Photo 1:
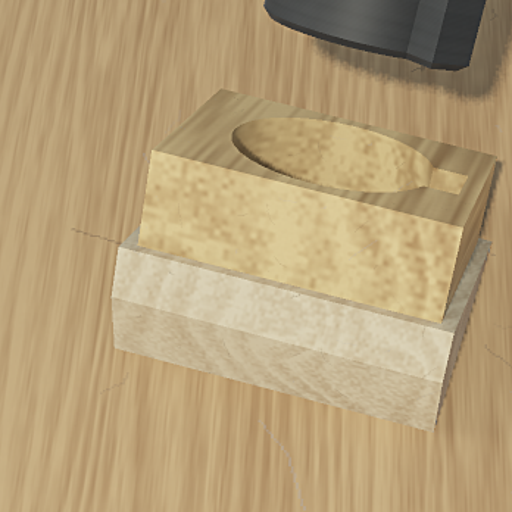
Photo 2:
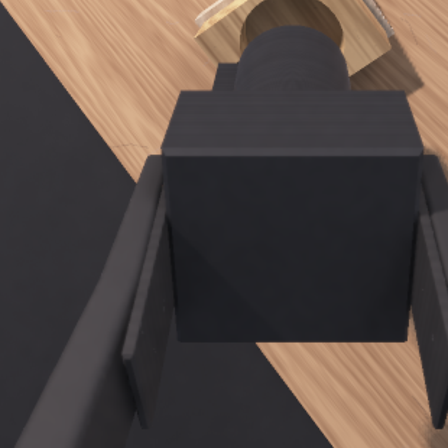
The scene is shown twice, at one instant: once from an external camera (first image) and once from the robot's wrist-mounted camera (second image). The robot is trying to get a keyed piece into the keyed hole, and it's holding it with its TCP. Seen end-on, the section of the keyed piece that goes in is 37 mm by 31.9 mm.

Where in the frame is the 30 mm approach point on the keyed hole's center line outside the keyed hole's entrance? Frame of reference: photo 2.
[286, 83]

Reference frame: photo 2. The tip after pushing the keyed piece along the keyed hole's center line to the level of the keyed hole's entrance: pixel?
[295, 48]

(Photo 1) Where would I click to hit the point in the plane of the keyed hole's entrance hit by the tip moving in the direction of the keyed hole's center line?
[336, 149]

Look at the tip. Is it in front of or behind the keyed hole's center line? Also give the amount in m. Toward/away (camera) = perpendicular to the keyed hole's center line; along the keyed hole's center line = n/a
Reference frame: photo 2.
0.0015 m behind

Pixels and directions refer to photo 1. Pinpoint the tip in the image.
[358, 36]

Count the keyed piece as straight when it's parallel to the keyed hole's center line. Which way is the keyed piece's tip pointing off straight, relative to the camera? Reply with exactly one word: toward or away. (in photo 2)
toward

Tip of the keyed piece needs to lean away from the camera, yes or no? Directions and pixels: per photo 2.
Yes

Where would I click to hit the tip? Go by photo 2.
[292, 73]

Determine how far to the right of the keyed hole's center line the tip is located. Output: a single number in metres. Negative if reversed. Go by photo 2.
0.0014

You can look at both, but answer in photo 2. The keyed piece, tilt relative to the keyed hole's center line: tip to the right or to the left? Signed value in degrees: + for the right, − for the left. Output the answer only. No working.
-4

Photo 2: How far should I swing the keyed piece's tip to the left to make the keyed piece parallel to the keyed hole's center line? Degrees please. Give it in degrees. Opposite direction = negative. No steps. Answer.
-4

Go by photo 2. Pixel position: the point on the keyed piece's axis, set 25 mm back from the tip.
[292, 125]

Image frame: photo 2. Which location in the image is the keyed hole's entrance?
[291, 43]

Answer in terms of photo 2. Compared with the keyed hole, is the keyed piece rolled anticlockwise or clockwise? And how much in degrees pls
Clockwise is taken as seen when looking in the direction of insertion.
37° clockwise

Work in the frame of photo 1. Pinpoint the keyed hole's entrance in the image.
[333, 153]

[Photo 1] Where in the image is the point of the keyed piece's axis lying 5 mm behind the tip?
[365, 5]

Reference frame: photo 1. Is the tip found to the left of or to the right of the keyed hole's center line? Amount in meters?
0.0004 m right

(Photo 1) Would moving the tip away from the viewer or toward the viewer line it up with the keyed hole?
Toward

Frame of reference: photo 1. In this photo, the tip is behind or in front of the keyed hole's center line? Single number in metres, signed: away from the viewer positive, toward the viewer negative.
0.0020
